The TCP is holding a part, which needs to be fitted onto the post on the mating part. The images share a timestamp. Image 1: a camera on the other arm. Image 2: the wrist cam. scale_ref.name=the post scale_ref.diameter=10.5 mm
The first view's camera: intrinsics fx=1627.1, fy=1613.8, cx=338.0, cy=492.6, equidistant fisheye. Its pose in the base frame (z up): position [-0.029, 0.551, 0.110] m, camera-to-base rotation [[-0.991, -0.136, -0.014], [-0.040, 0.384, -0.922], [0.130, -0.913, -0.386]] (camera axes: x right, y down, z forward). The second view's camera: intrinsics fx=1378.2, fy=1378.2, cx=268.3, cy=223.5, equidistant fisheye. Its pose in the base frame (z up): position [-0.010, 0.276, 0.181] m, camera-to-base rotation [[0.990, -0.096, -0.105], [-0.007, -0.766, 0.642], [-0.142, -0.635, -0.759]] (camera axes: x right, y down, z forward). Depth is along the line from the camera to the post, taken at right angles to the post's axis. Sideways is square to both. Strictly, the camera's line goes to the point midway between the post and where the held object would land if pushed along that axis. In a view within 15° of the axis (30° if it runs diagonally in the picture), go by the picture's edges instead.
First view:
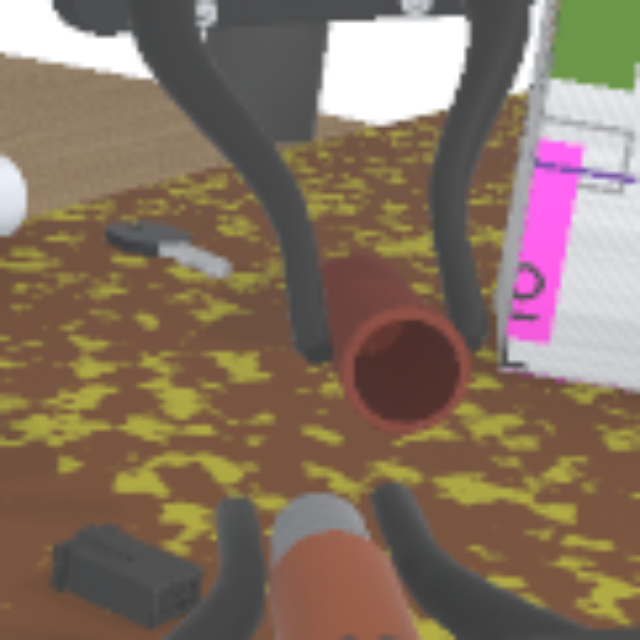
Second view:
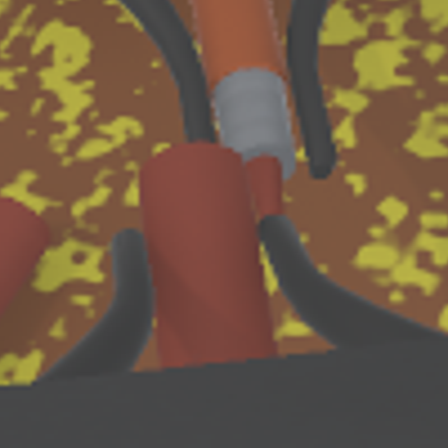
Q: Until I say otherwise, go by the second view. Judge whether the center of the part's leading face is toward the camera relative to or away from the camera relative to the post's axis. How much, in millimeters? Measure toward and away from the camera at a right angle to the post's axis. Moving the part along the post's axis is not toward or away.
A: 14.9 mm toward
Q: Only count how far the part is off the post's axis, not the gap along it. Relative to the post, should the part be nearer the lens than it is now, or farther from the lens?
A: Farther
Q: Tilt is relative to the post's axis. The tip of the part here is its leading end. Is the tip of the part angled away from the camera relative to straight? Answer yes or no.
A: no
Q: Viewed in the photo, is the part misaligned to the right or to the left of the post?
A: Left
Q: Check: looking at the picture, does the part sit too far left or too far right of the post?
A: Too far left
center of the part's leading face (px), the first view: [406, 371]
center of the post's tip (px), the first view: [309, 507]
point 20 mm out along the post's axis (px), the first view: [294, 451]
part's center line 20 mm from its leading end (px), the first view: [382, 338]
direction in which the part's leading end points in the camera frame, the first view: [0.10, 0.27, -0.96]
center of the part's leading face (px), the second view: [191, 173]
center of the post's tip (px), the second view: [272, 220]
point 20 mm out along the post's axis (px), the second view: [297, 348]
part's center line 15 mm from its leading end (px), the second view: [206, 276]
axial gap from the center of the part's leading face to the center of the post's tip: 1.5 mm
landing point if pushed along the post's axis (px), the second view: [190, 164]
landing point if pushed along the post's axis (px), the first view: [408, 375]
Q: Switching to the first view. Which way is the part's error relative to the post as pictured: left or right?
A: Right
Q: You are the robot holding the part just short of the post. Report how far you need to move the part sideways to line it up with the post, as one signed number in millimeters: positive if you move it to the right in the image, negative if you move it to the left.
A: -14.8 mm
